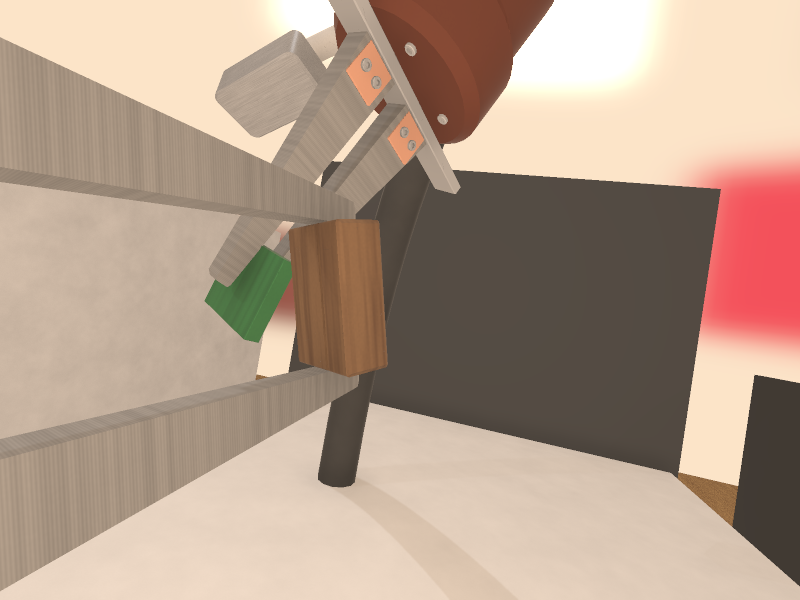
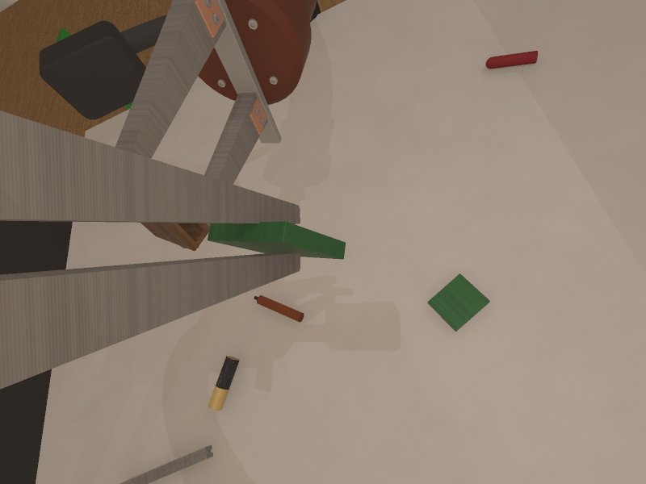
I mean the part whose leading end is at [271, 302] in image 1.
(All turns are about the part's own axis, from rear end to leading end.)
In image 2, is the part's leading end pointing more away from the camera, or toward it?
away
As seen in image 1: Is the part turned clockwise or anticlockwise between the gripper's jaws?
anticlockwise
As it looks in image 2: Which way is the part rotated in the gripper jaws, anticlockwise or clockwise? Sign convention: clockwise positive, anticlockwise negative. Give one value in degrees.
+13
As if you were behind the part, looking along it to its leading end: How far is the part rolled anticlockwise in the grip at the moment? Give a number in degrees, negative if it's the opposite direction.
-13
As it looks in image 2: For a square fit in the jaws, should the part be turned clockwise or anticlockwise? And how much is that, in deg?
anticlockwise, 13°
